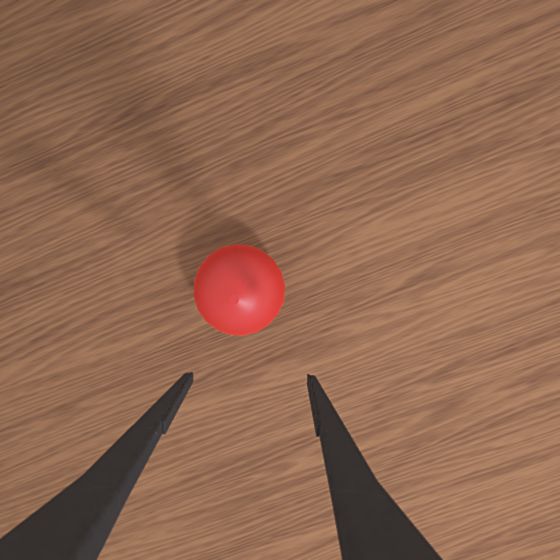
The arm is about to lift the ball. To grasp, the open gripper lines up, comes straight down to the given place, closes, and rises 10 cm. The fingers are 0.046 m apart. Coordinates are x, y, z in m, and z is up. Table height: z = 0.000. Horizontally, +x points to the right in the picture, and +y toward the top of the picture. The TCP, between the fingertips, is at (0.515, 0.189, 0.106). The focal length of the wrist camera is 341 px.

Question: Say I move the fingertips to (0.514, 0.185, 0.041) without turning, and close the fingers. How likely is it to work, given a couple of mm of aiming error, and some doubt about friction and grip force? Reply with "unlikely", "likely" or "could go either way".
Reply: unlikely

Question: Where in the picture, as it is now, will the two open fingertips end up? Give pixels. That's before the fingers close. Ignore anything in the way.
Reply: (219, 334) and (296, 336)

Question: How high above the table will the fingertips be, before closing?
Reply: 0.041 m

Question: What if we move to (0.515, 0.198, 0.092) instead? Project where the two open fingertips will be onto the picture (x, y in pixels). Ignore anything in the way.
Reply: (199, 343) and (304, 345)

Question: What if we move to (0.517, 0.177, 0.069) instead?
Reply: (216, 365) and (305, 367)

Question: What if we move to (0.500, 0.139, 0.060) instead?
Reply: (190, 424) and (272, 425)

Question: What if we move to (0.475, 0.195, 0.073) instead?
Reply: (129, 336) and (221, 338)

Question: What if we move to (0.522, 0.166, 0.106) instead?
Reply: (212, 428) and (323, 430)

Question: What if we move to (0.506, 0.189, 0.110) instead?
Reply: (166, 381) and (284, 384)
